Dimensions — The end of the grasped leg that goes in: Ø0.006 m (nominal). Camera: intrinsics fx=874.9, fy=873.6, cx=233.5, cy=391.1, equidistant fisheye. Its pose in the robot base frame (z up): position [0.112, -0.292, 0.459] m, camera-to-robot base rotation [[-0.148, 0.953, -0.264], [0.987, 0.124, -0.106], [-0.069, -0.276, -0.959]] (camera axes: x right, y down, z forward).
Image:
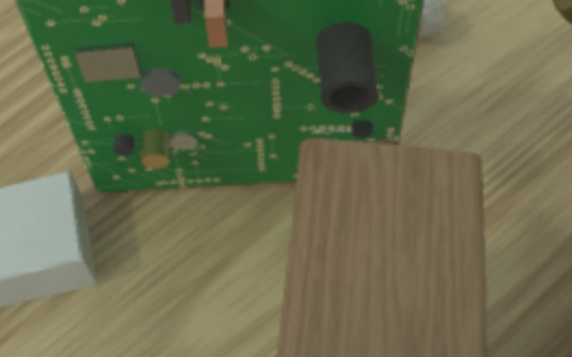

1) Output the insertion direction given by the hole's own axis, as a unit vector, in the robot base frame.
[-0.99, -0.17, 0.00]
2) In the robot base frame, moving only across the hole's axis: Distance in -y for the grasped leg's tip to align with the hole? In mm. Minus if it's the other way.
6.0
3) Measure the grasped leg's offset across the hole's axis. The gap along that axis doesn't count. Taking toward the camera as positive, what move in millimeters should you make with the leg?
5.4 mm
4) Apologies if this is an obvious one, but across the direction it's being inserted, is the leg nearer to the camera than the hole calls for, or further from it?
further
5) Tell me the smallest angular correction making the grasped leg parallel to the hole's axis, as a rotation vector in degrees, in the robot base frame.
[-2, 11, 8]
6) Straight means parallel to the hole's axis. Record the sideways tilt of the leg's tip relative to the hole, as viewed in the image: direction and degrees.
Right, 6.3°
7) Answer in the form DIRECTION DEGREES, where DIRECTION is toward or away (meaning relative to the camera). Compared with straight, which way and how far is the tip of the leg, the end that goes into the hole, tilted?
away 12.1
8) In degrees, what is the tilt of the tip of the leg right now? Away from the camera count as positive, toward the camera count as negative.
+12.1°
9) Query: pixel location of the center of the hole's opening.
[349, 97]
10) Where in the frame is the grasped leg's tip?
[387, 149]
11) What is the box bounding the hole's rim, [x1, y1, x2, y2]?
[329, 85, 370, 109]
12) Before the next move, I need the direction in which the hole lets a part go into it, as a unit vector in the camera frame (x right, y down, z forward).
[-0.02, -0.96, 0.28]
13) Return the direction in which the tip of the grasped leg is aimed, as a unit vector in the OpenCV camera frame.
[0.13, -0.89, 0.45]
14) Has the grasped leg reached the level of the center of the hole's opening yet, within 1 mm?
No
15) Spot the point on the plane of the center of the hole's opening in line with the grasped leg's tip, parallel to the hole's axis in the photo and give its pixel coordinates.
[382, 111]
